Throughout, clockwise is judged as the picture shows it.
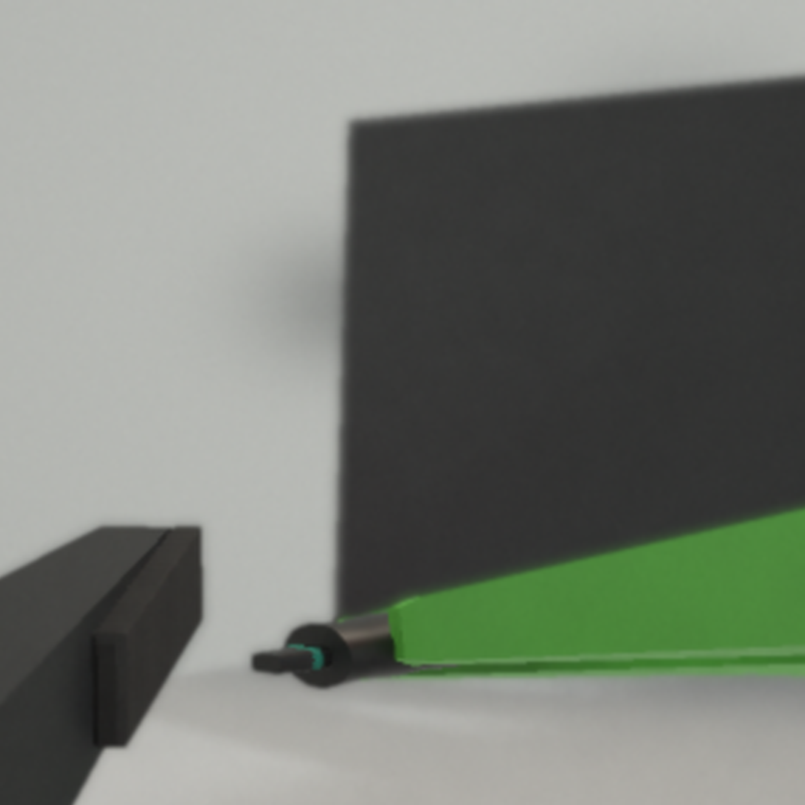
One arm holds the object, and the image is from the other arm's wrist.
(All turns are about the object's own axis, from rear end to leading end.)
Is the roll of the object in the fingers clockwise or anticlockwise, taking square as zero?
Clockwise
